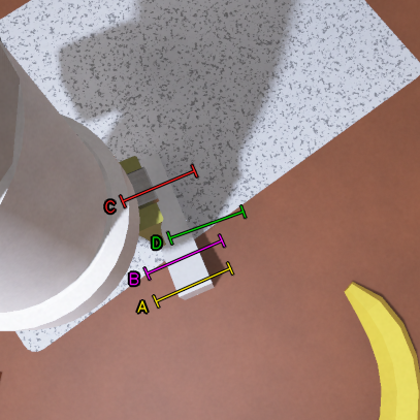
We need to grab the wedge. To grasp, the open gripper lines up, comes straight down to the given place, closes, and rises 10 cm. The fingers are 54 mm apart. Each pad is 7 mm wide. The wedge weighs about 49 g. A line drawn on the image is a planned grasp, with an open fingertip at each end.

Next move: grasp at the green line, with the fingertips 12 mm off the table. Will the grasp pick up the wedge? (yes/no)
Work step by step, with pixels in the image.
Open fingertips: [170, 238] and [243, 211]
Way in: a finger hits the wedge at [168, 238].
Answer: no
